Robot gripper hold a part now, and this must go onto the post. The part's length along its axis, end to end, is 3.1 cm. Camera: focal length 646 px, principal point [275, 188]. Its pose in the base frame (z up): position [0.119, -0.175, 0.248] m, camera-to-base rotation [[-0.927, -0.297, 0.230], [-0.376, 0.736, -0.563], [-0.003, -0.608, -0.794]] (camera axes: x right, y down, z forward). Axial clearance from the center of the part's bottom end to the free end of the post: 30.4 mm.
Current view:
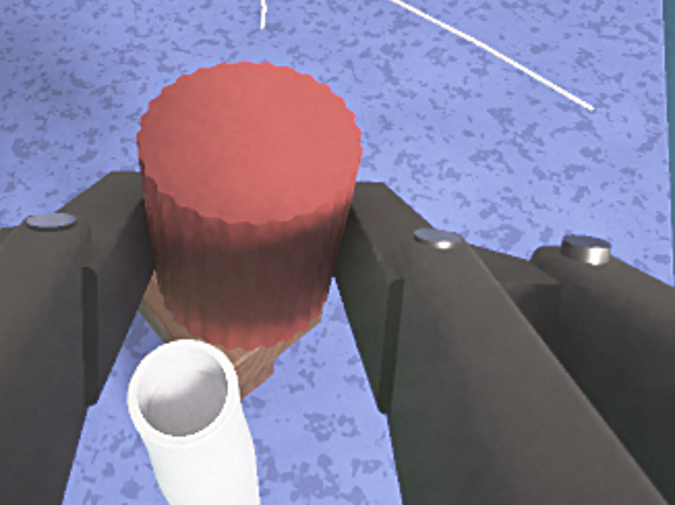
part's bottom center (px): [244, 270]
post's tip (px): [182, 390]
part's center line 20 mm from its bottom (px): [248, 190]
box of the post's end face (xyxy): [129, 340, 235, 445]
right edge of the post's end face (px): [234, 378]
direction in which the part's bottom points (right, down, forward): [-0.06, 0.64, 0.77]
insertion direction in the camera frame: [0.00, 0.61, 0.79]
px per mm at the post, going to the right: 5.4
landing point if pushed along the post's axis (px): [251, 348]
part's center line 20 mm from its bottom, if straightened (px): [238, 194]

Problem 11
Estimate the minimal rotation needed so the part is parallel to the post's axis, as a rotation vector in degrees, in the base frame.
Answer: [-3, 3, 0]

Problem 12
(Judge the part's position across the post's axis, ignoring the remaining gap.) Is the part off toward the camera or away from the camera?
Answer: away from the camera

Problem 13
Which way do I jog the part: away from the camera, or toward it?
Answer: toward

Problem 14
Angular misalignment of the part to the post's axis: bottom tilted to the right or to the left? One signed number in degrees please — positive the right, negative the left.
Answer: -4

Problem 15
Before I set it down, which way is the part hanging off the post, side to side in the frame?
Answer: Right

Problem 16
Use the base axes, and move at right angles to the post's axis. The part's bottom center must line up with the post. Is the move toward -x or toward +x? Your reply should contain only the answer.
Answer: +x

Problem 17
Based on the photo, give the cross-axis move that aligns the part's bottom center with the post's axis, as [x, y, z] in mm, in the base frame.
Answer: [8.7, 12.5, 0.0]

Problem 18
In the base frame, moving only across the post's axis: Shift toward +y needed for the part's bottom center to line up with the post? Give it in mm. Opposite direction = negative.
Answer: 12.5

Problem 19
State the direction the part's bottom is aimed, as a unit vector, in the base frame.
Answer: [0.04, 0.06, -1.00]
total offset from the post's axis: 15.2 mm
